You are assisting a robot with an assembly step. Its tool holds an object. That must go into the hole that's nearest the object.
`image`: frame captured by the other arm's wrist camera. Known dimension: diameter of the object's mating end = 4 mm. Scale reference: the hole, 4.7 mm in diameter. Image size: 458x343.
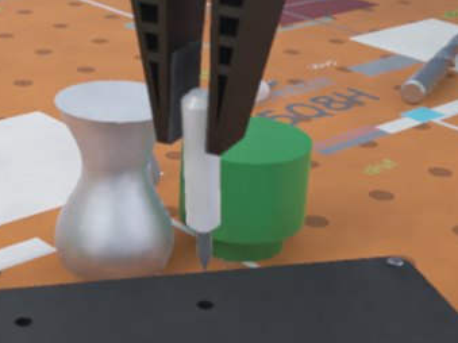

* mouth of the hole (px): x=205, y=305
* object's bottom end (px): x=204, y=270
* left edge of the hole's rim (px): x=196, y=304
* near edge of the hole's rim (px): x=205, y=309
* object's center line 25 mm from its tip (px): x=202, y=193
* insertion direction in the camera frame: [-0.04, 0.90, 0.43]
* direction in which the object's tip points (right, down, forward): [0.05, 0.81, 0.58]
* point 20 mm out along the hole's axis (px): x=209, y=239
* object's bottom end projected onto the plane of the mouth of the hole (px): x=202, y=306
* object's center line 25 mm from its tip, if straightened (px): x=210, y=184
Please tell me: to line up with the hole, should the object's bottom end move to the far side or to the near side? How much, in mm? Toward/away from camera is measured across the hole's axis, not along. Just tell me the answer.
0.8 mm to the far side
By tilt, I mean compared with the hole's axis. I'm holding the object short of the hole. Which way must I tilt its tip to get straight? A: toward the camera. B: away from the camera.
A
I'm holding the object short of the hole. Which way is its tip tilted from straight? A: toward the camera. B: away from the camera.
B
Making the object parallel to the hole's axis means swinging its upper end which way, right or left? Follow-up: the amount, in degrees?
4° right
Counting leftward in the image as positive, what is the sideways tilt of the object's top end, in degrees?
4°
